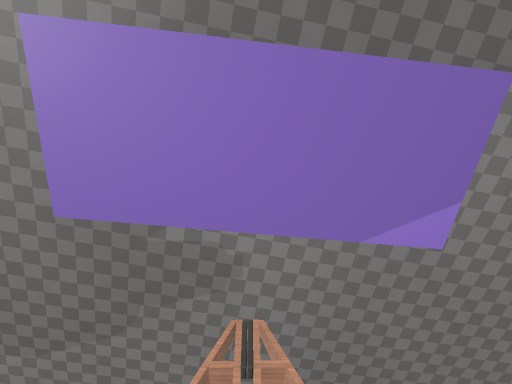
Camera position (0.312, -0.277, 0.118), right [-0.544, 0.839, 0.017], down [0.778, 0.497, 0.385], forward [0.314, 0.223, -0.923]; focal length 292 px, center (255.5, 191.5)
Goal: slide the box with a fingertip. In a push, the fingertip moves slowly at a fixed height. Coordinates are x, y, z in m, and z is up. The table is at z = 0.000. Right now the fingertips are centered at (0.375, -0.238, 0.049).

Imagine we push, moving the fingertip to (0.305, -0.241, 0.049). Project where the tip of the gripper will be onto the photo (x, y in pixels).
(397, 133)

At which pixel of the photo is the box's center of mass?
(261, 128)

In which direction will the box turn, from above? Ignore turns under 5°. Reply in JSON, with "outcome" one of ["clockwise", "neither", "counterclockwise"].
{"outcome": "counterclockwise"}

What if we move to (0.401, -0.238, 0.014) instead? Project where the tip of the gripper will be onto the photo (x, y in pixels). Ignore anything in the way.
(218, 299)

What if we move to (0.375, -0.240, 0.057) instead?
(240, 345)

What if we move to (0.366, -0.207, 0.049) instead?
(343, 343)
